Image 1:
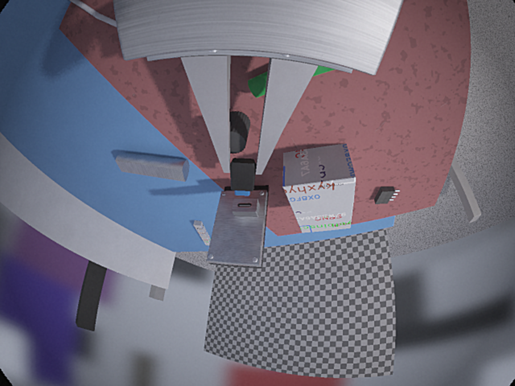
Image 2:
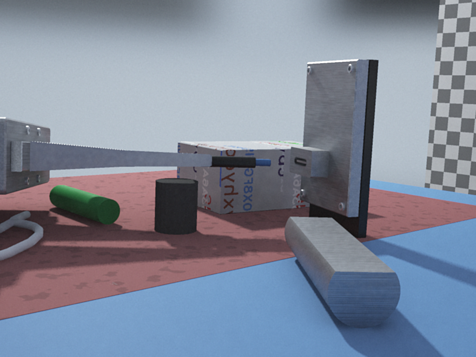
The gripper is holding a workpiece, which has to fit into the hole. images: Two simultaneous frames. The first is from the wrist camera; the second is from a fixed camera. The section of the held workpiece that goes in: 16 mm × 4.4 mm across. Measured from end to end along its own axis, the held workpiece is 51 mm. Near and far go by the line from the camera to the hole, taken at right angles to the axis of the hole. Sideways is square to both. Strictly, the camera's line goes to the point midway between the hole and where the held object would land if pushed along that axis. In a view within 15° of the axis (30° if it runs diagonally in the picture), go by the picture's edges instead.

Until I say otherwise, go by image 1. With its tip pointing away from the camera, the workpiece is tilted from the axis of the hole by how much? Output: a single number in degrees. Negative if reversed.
7.4

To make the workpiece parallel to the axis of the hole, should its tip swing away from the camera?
No

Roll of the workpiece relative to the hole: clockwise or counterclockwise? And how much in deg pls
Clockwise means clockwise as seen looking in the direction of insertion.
Counterclockwise, 5.5°

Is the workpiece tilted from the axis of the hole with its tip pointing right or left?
Left

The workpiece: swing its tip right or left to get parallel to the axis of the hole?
Right
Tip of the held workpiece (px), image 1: x=242, y=193
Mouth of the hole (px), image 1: x=244, y=205
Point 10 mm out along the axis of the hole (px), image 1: x=242, y=200
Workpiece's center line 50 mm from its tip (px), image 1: x=243, y=161
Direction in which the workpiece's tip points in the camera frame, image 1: [-0.10, 0.55, 0.83]
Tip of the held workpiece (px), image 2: x=268, y=162
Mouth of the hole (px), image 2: x=300, y=161
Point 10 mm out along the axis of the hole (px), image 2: x=286, y=161
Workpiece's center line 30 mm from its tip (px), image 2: x=222, y=161
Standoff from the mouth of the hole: 22 mm
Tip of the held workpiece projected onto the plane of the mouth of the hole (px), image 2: x=298, y=162
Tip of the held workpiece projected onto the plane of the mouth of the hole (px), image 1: x=246, y=204

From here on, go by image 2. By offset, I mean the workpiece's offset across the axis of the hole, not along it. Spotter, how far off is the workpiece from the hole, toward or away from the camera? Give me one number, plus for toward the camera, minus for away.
-3 mm

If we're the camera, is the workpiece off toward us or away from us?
away from us

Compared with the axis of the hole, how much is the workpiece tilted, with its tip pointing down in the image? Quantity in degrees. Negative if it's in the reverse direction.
1.8

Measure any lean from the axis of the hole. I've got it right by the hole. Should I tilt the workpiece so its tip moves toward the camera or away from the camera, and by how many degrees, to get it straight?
Tip away from the camera, 15.3°

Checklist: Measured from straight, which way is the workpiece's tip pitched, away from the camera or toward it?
The tip is pitched 15.3° toward the camera.
